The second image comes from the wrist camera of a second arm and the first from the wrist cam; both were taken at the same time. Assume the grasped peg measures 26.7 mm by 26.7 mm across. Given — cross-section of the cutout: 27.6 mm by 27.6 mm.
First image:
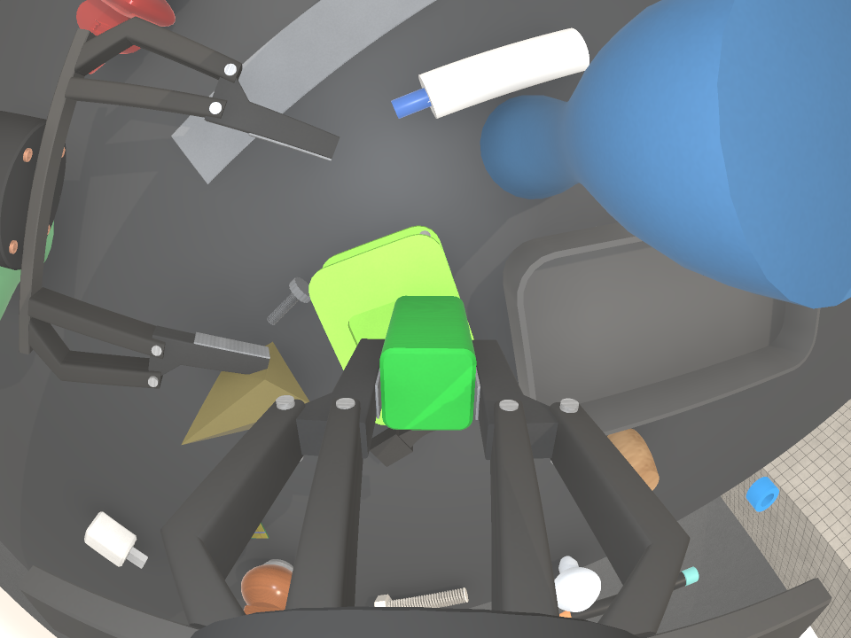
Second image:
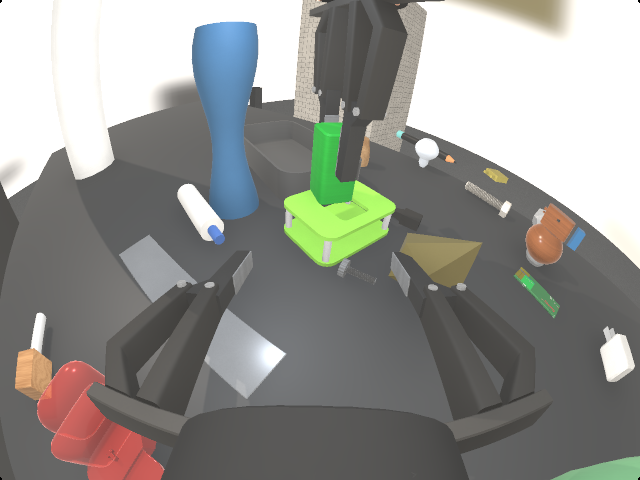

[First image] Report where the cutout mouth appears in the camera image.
(389, 338)

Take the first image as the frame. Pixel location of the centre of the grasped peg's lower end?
(429, 327)

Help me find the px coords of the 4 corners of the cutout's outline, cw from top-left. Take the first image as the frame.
(344, 318), (409, 296), (432, 357), (370, 377)

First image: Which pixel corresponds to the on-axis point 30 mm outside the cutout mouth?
(383, 373)

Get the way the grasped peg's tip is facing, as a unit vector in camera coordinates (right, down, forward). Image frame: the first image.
[0.02, -0.33, 0.94]

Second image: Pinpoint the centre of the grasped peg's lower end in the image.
(330, 194)

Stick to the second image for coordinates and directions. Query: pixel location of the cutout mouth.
(344, 206)

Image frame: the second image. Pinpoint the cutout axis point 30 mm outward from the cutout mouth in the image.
(351, 168)

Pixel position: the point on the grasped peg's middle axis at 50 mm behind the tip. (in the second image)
(338, 132)

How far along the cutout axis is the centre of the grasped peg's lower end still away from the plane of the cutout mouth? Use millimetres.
1.0 mm

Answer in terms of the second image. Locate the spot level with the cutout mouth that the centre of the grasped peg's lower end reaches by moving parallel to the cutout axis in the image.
(330, 195)

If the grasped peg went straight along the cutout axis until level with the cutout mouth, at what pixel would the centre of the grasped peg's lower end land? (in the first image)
(429, 326)

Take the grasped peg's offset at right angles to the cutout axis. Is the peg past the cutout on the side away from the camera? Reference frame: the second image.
Yes

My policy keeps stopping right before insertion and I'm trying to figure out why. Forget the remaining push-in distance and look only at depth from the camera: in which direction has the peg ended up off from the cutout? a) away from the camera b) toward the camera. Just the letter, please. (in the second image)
a

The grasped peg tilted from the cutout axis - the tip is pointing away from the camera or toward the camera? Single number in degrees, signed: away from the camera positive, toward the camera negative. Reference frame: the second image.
2

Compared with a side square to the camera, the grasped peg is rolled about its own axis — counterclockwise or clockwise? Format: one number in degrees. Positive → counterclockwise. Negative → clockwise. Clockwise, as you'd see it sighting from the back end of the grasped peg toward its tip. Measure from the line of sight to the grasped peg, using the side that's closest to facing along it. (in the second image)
25

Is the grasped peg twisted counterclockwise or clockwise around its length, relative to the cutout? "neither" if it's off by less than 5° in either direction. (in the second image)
clockwise

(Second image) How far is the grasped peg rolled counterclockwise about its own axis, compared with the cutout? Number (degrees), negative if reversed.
-20
